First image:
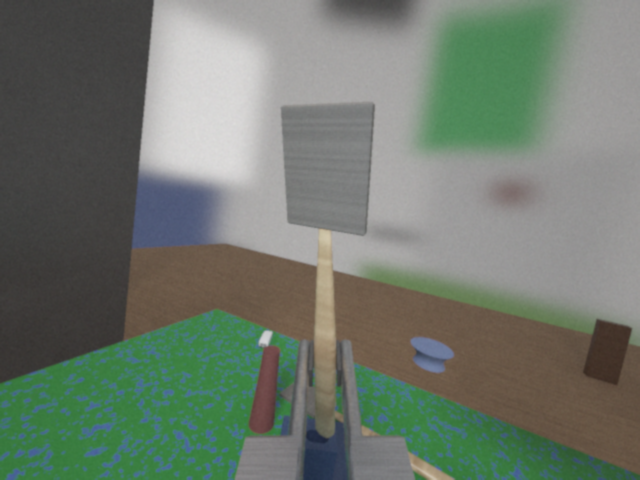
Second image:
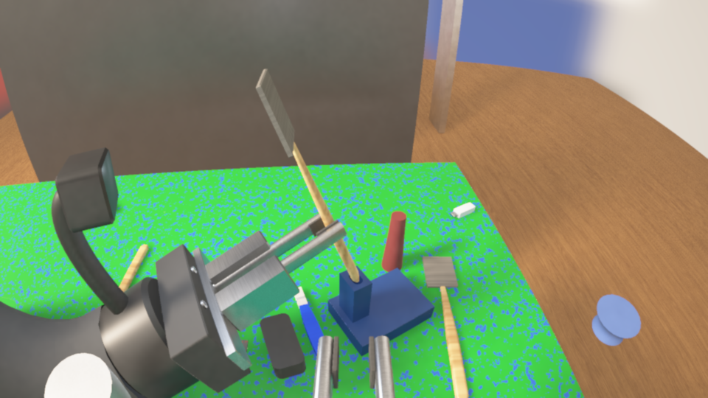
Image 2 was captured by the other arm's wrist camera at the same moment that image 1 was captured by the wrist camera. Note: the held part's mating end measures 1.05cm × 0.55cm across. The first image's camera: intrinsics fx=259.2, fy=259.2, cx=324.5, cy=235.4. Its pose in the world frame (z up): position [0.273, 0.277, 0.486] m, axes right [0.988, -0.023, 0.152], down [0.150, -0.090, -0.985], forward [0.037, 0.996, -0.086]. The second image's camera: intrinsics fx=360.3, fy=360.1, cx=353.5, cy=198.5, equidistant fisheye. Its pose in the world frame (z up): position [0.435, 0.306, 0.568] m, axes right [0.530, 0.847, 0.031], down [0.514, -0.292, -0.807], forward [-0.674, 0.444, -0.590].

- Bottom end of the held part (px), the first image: (324, 433)
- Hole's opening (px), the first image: (317, 436)
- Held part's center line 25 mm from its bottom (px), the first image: (324, 400)
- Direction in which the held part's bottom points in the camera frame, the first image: [0.00, 0.92, 0.38]
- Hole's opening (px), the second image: (355, 278)
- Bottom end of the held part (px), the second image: (356, 278)
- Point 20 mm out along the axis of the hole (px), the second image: (356, 259)
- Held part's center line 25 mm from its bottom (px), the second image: (345, 256)
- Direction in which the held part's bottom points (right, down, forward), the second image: [0.30, 0.75, 0.59]
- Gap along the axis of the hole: 3.6 mm
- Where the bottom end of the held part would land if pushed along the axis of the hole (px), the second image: (356, 282)
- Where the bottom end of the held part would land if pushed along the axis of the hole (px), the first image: (323, 439)
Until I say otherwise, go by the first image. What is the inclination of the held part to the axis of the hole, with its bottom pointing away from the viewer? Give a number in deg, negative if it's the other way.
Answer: 18
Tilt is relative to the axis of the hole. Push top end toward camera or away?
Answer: away
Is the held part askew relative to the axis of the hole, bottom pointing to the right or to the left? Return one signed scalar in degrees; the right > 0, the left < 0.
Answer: 6
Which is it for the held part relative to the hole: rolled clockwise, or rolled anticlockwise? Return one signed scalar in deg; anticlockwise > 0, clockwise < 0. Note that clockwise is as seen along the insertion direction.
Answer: -25
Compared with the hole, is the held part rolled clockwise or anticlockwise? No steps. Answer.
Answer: Clockwise
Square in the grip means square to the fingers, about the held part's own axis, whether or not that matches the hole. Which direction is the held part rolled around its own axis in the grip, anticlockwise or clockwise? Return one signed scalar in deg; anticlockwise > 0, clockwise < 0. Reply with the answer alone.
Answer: -25
